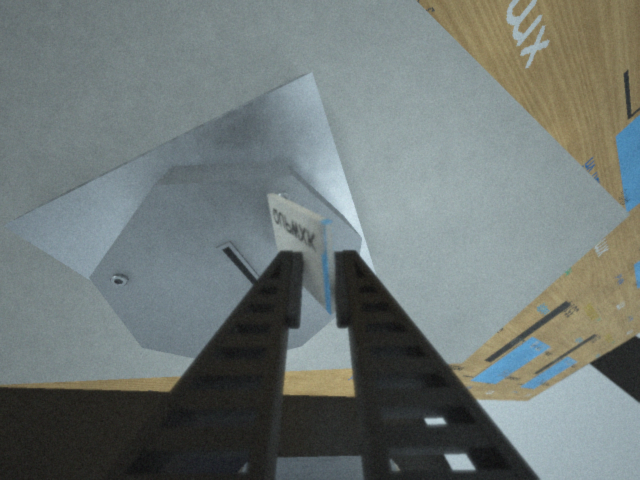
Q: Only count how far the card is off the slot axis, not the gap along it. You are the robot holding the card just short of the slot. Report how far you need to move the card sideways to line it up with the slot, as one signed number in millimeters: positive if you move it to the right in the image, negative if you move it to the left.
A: -12 mm
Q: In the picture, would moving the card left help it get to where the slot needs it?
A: Yes
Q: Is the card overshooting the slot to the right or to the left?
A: right
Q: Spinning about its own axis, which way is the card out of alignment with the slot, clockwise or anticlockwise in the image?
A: It's out clockwise.
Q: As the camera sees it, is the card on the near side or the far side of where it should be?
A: the near side
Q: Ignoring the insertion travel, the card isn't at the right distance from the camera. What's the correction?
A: Move it farther from the camera.
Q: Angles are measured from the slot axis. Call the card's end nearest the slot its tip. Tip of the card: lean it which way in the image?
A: Right
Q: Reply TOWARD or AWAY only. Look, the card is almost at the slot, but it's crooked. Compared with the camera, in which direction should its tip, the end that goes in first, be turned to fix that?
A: TOWARD
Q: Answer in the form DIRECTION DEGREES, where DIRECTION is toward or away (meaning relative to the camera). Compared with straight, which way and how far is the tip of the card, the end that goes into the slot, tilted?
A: away 9.6
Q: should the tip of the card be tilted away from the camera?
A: no
